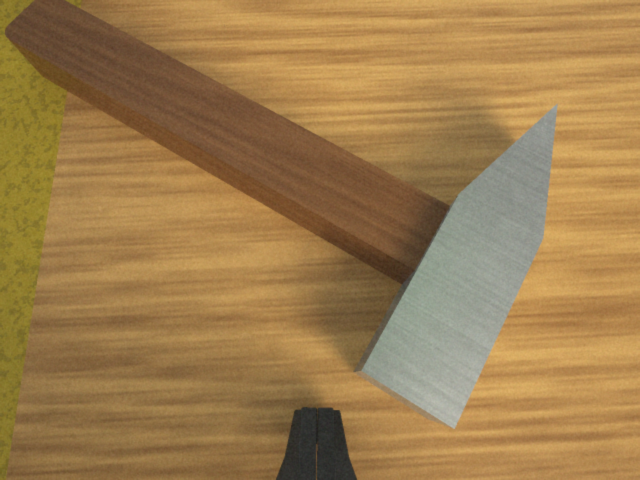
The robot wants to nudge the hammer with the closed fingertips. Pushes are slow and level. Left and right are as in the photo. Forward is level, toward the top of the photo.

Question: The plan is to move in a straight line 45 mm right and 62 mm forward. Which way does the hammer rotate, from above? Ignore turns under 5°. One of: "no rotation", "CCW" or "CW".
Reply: no rotation

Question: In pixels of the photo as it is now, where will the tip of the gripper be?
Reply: (432, 255)

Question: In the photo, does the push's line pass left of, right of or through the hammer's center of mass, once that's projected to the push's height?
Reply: Through it

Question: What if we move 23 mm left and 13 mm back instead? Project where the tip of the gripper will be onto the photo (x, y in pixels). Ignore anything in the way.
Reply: (250, 466)

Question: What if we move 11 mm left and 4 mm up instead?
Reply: (284, 427)

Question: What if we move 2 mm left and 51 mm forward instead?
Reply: (313, 280)

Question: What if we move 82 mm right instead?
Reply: (551, 425)

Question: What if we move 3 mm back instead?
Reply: (317, 435)
